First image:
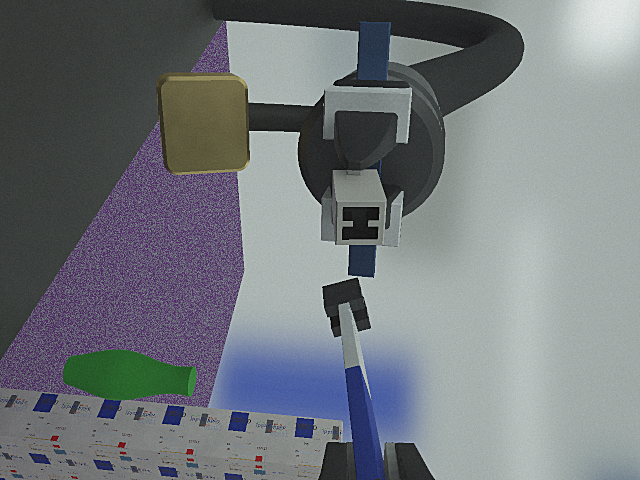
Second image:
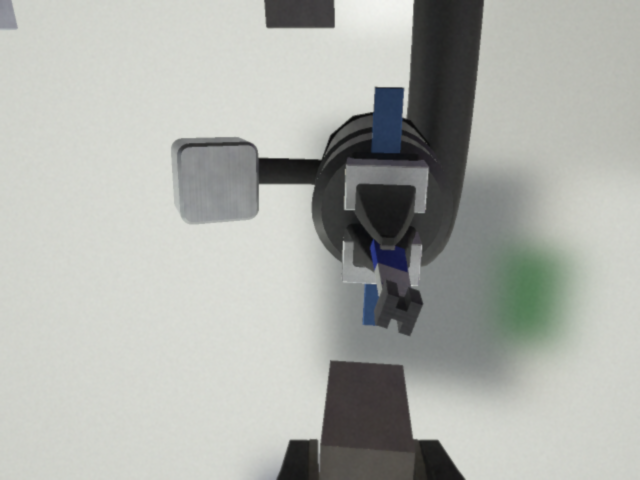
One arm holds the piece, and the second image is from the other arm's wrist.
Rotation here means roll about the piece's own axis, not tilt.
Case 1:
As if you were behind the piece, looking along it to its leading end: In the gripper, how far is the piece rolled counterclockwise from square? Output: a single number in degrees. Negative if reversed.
16
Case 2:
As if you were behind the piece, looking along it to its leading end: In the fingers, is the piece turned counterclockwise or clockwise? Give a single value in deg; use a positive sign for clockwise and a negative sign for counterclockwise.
-16
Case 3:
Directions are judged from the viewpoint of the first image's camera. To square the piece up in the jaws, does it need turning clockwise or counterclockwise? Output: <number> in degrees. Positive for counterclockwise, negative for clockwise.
-16
